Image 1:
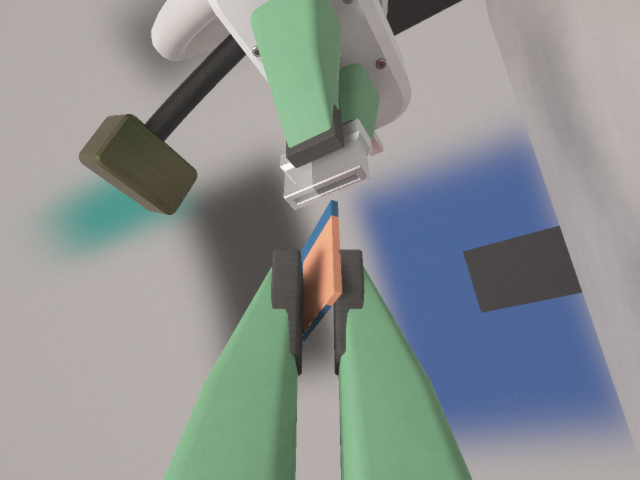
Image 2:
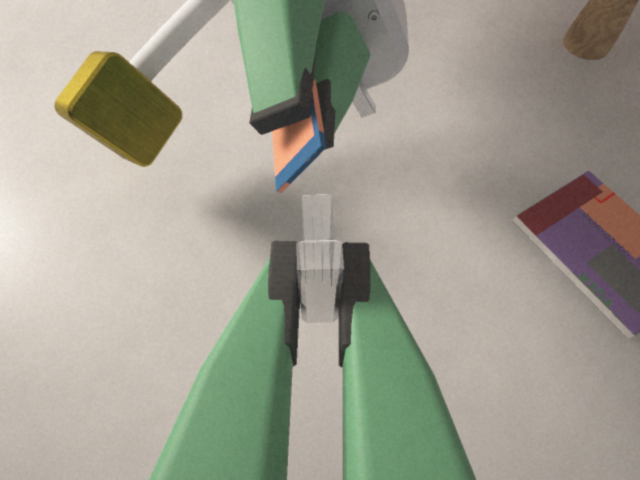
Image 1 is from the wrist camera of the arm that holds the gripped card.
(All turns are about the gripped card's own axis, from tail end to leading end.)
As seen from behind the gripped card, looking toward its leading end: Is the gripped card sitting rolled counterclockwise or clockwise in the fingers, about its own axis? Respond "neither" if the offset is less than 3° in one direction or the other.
Clockwise
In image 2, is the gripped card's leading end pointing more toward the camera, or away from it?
Toward
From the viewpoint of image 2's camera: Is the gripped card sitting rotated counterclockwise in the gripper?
Yes
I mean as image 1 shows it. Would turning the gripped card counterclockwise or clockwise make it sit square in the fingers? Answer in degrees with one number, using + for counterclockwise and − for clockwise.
23
